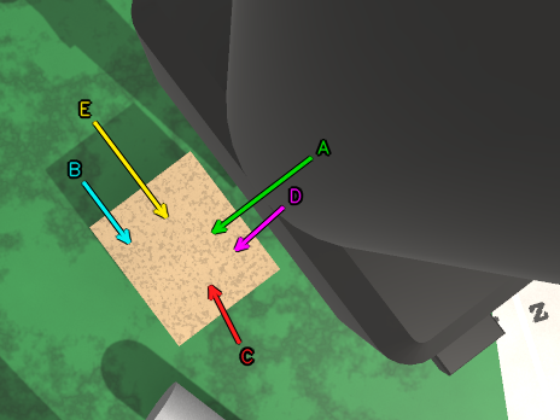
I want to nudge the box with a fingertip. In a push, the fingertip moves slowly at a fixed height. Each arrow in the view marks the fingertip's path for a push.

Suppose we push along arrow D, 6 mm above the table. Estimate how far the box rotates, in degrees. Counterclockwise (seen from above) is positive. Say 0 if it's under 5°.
-9
